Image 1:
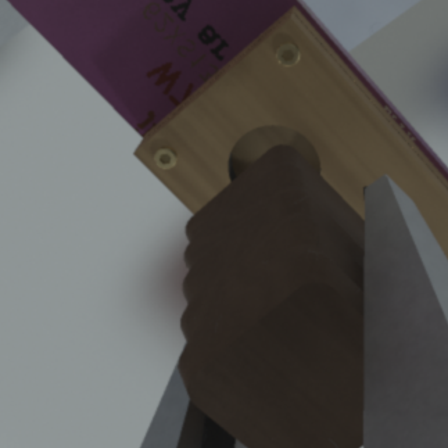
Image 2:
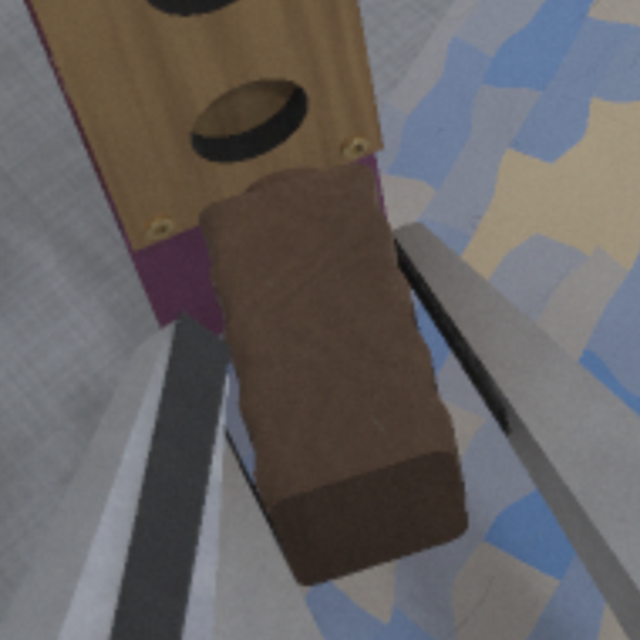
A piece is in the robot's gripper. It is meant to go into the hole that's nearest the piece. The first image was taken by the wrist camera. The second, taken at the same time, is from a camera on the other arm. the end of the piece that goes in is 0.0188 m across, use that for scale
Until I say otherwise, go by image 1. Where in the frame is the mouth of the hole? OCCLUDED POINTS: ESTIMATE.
x=274, y=168

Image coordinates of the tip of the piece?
x=276, y=217

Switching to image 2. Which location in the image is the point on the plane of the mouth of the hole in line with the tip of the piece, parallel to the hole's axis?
x=247, y=111

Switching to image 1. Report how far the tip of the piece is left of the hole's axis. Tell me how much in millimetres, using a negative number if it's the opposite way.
-2.4

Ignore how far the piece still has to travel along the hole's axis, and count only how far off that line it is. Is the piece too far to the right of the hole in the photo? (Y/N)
Y

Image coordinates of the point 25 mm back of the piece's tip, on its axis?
x=287, y=277

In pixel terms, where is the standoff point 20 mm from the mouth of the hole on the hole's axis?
x=266, y=207

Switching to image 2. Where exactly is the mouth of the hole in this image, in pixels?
x=250, y=121

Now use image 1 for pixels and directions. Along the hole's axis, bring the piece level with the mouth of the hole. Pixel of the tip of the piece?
x=283, y=178

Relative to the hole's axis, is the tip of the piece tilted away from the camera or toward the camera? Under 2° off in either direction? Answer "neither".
away

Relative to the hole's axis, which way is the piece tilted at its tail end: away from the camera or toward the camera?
toward

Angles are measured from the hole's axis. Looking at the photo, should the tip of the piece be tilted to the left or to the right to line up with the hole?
To the right.

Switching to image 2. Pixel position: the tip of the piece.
x=289, y=204

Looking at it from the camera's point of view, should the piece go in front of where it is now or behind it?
behind

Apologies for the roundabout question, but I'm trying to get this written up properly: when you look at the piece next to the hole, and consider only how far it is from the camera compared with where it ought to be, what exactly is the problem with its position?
It's too close to the camera
